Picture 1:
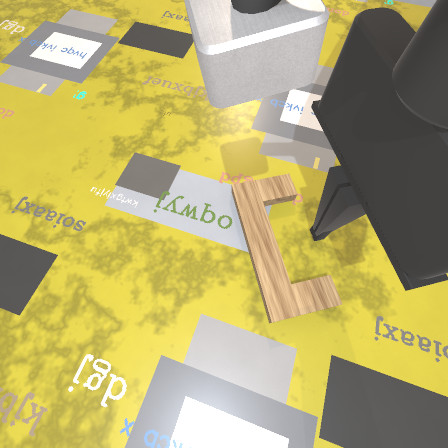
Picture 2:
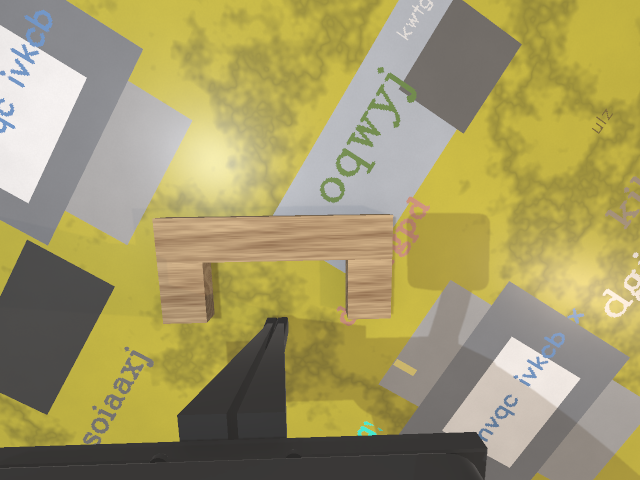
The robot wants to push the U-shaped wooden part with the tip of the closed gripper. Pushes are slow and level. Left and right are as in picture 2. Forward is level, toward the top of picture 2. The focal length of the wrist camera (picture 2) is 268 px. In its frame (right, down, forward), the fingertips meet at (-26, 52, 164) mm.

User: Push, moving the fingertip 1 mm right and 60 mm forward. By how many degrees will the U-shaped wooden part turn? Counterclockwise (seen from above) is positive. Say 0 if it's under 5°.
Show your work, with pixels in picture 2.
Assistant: The push goes from (277, 325) to (277, 227).
In picture 2, it goes mostly up.
The center of mass is at (277, 255).
The push's line passes through the center of mass.
Pushing up, through the center of mass, slides it with almost no turn.
Answer: 0
